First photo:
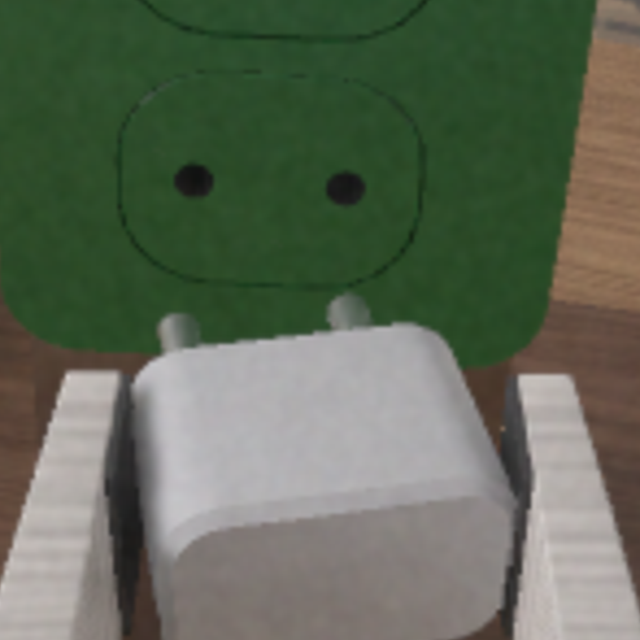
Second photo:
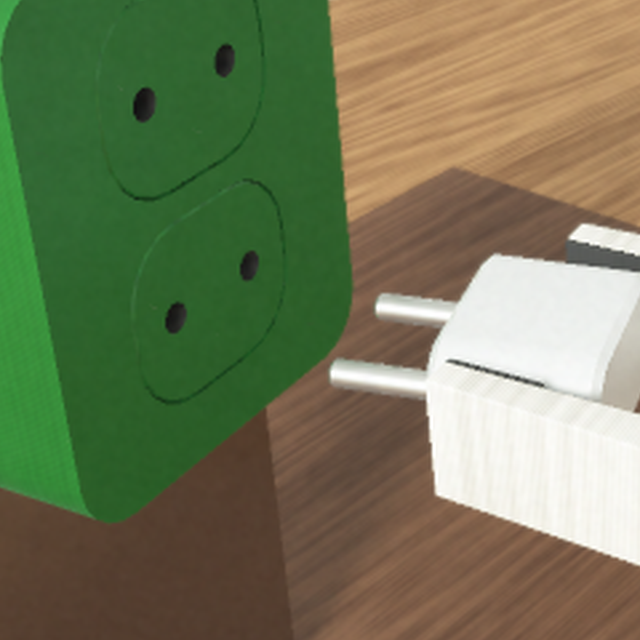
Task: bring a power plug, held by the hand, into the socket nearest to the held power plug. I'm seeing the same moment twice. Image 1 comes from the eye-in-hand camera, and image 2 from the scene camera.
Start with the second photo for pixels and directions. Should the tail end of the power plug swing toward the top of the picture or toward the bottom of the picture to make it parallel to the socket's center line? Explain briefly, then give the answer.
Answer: Leading end at (356, 338)
30 mm back along its center line: (543, 363)
If it were straight, that would be at (528, 384)
The difference has a component of 23.9 px toward the top of the picture
At about 6.72 px/mm, that's 23.9 / 6.72 = 3.6 mm
Its tail end leans asin(3.6 / 30) = 7° that way, so its leading end points toward the bottom of the picture
Answer: down
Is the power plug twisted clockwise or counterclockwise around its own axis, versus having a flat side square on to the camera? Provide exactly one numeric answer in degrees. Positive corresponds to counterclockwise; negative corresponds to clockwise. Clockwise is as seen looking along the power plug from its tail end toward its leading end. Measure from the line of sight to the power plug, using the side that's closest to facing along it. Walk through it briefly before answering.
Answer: Across its leading end, its midline runs from (355, 326) to (357, 349)
Square to the camera, that would run from (358, 324) to (354, 351)
So it's rolled about 35° counterclockwise
Answer: 35
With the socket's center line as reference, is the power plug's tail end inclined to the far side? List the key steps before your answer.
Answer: If it were straight, the power plug would be seen about 60° from end-on
It's seen about 69° from end-on
Its tail end leans 69 - 60 = 9° to the far side, so its leading end points to the near side
Answer: yes
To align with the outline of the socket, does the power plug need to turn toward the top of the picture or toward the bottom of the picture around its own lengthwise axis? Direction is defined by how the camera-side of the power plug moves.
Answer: up
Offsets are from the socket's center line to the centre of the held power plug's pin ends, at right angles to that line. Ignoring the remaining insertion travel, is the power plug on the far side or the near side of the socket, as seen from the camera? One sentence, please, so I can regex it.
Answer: It is on the far side.
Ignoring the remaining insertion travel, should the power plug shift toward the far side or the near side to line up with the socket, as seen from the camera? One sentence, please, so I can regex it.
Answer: It should shift toward the near side.
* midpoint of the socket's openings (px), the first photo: (269, 184)
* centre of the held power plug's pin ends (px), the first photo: (262, 317)
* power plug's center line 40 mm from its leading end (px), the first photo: (336, 565)
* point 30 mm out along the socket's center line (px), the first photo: (261, 321)
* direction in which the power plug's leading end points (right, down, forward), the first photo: [-0.18, -0.59, 0.79]
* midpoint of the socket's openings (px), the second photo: (213, 291)
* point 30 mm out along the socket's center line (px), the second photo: (374, 333)
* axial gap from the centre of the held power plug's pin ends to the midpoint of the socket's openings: 26.6 mm
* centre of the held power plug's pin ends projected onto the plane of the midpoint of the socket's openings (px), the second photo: (215, 300)
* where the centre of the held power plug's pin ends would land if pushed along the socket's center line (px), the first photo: (270, 197)
